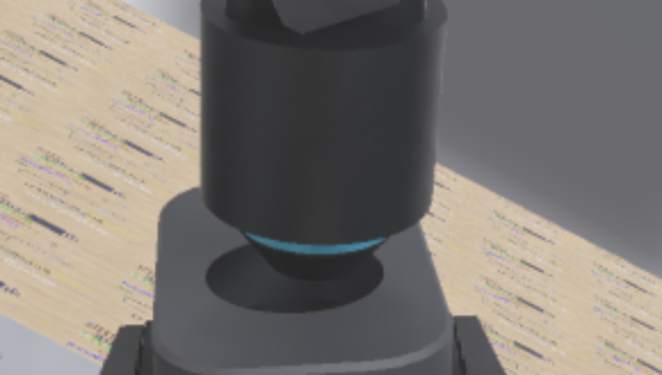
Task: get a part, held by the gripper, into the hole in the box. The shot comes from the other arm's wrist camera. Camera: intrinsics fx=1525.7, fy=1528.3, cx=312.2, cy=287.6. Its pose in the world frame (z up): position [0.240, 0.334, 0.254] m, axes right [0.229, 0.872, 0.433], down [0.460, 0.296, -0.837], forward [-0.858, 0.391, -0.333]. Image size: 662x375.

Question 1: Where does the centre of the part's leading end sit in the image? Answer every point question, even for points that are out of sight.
[314, 258]
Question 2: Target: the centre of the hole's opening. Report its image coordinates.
[294, 273]
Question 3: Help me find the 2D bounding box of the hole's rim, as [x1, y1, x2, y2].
[206, 236, 384, 313]
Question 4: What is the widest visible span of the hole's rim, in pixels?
178 px
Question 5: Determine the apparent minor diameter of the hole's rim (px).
76 px
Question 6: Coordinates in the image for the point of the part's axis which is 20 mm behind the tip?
[321, 57]
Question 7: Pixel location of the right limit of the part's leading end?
[360, 259]
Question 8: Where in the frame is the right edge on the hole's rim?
[383, 270]
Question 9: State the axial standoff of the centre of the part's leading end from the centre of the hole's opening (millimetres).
3 mm
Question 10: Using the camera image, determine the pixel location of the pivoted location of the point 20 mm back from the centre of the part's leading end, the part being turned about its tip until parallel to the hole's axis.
[308, 52]
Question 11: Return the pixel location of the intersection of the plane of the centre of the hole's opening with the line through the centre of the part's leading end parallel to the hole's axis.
[314, 283]
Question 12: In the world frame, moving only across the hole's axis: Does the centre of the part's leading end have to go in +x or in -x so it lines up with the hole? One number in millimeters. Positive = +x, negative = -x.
-3
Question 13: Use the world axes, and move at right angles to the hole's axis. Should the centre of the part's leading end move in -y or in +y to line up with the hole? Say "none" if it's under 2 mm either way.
none
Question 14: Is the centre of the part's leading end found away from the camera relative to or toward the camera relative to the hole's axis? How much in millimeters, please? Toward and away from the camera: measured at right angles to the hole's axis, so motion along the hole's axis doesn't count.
toward, 3 mm
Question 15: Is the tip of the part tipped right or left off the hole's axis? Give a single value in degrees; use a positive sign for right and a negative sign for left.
-3
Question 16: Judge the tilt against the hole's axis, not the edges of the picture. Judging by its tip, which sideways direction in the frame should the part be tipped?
Right
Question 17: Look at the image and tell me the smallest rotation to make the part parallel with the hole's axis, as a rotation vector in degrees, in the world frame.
[2, -4, -2]
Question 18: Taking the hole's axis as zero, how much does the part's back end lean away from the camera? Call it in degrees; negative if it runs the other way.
-4
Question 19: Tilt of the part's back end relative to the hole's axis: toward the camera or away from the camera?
toward
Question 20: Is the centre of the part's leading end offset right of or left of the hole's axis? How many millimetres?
right, 2 mm
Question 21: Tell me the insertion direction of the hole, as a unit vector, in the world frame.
[0.05, 0.46, -0.89]
